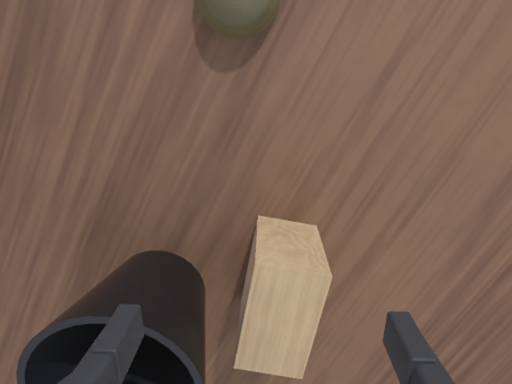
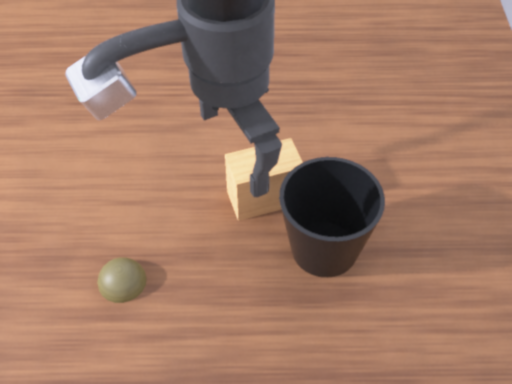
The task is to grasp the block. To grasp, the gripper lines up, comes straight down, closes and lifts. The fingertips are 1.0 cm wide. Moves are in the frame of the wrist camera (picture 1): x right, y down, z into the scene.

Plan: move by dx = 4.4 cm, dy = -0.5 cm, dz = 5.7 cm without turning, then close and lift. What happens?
A finger hits the block on the way in.

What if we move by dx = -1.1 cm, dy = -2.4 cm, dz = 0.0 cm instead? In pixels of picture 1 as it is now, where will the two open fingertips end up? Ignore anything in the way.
(110, 248) and (350, 254)

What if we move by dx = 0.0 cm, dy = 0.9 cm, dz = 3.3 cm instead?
(166, 313) and (356, 318)

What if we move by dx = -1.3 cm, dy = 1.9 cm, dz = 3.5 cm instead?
(139, 333) and (325, 338)

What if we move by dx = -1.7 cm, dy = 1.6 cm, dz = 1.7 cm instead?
(112, 345) and (324, 351)

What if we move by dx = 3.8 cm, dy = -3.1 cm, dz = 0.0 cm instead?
(252, 228) and (495, 233)
